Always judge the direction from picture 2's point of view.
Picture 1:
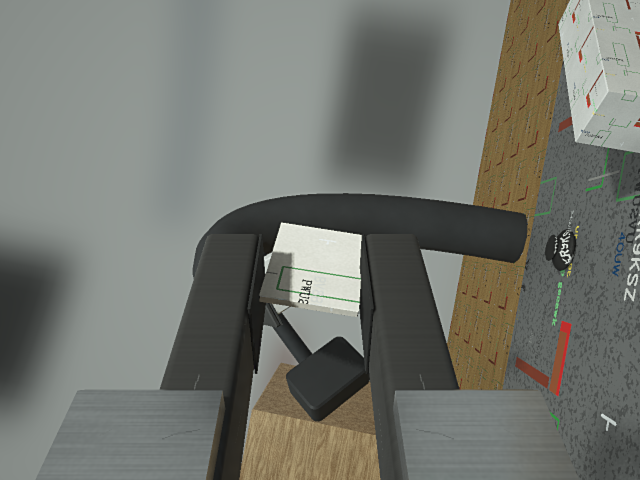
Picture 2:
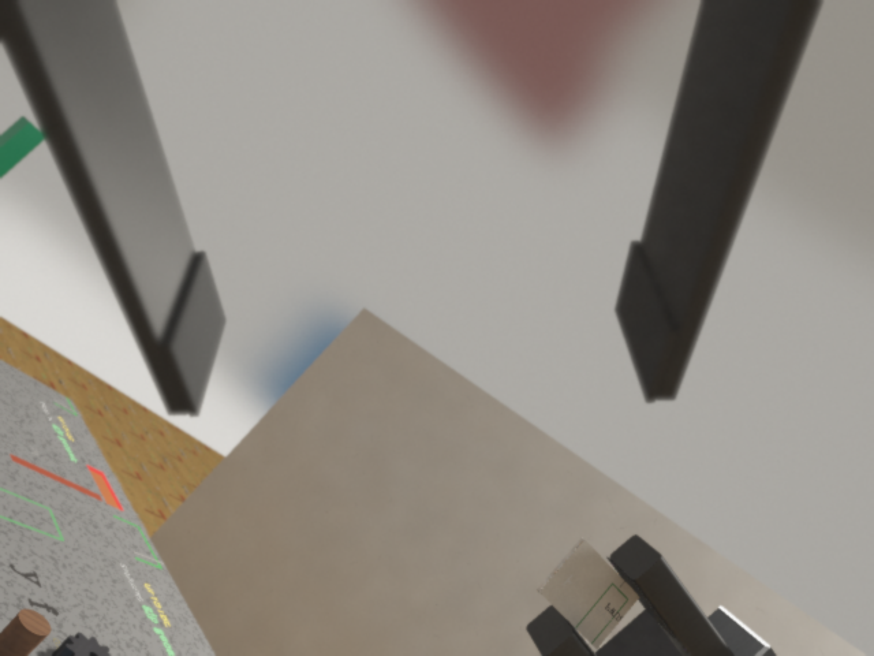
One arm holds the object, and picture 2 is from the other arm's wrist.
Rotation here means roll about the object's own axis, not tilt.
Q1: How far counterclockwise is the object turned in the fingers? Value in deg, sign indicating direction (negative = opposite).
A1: 6
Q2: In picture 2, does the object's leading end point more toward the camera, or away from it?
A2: Toward
